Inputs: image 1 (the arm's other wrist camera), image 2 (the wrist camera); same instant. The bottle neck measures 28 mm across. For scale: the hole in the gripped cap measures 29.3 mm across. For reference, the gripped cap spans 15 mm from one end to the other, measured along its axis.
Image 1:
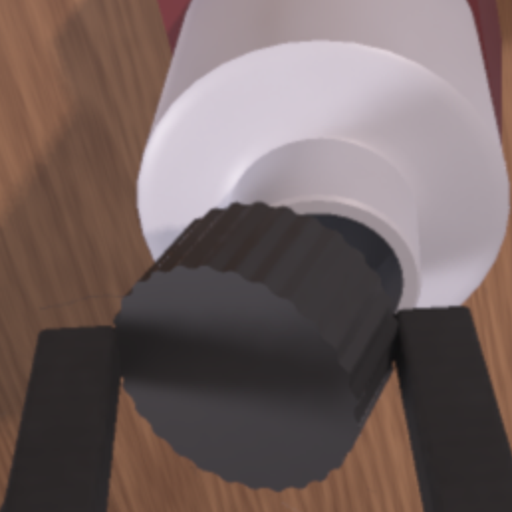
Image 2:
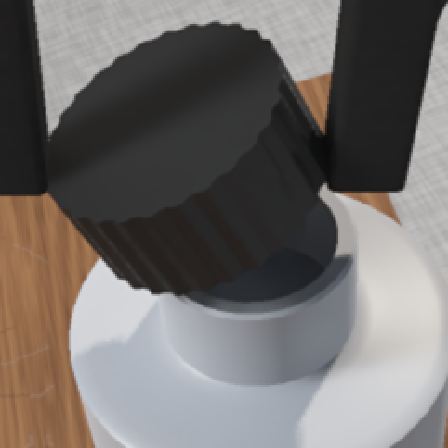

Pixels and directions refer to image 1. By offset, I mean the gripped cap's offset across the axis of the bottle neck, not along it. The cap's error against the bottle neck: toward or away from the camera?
Toward
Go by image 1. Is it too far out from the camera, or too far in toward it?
Too far in toward the camera, 0.9 mm.
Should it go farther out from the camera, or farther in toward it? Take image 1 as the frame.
Farther out from the camera, 0.9 mm.
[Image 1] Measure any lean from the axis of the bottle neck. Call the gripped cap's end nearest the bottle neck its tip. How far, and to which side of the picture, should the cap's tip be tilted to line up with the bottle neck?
20.9° to the left
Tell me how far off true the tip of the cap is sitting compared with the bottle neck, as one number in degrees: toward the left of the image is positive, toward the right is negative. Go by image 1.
-20.9°
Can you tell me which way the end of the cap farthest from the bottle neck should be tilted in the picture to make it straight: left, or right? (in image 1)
Right
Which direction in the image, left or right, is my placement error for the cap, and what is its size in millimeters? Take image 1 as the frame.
Left, 5.0 mm
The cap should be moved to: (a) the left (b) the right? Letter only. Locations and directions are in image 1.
b
